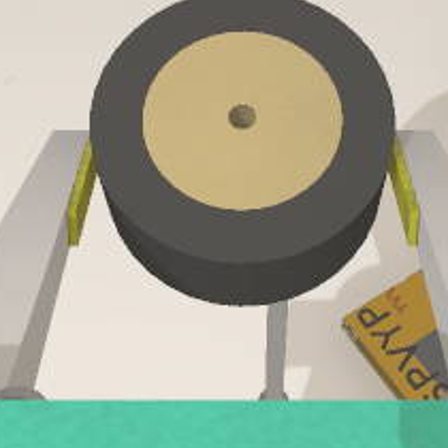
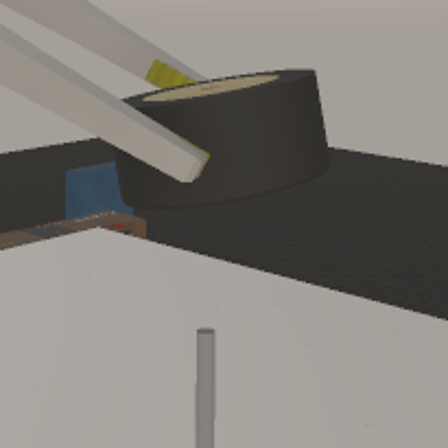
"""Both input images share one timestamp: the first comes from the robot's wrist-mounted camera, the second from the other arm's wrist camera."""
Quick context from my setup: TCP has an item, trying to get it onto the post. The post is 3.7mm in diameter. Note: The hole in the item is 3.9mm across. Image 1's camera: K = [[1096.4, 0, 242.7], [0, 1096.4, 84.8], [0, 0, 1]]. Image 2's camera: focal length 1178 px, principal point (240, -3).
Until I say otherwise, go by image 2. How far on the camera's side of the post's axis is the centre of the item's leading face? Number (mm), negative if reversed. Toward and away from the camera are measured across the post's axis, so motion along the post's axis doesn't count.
-5
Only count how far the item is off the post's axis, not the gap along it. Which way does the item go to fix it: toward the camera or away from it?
Toward the camera, 5 mm.
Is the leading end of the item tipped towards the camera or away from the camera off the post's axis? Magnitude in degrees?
towards, 3 deg
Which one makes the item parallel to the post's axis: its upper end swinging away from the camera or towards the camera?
towards
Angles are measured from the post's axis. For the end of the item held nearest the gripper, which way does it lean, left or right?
left
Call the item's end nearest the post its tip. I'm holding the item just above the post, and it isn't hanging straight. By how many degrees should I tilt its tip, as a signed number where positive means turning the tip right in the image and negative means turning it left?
-10°
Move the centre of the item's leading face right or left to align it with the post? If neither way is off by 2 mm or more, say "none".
left
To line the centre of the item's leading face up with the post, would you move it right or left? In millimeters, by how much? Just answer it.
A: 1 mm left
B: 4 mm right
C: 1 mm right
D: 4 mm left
D
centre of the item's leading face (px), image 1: (243, 174)
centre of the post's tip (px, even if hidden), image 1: (278, 278)
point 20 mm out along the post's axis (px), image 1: (281, 217)
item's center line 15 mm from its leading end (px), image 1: (242, 131)
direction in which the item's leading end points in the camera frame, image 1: [0.01, 0.48, 0.88]
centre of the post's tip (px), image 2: (205, 331)
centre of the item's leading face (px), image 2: (226, 184)
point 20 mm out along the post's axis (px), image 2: (206, 230)
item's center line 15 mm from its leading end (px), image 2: (214, 110)
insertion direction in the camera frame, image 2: [-0.01, 1.00, 0.06]
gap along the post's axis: 28 mm
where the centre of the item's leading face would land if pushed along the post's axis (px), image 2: (225, 322)
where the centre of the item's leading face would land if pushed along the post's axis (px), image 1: (244, 264)
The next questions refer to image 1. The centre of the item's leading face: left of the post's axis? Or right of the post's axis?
left
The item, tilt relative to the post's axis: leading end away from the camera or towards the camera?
away
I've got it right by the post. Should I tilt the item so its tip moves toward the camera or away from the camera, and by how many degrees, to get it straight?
Tip toward the camera, 10°
